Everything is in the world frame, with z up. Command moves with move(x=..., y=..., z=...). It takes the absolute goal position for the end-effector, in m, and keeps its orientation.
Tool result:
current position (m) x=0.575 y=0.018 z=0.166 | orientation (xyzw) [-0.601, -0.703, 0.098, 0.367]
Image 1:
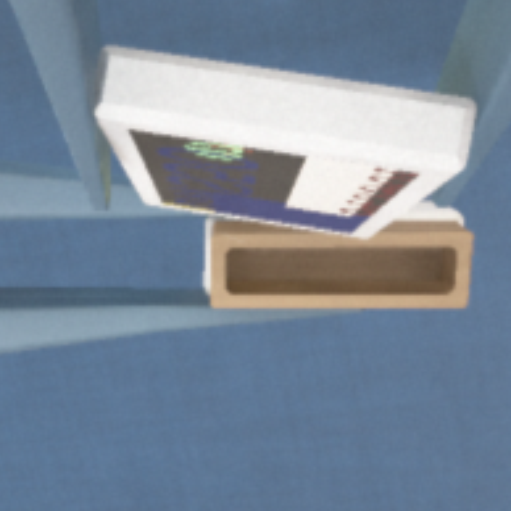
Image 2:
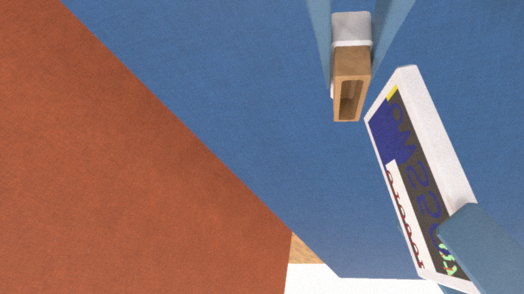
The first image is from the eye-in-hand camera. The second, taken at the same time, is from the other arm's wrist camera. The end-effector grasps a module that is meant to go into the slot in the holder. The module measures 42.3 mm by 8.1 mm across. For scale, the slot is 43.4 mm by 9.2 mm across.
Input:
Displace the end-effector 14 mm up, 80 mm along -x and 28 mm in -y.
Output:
move(x=0.495, y=-0.010, z=0.180)
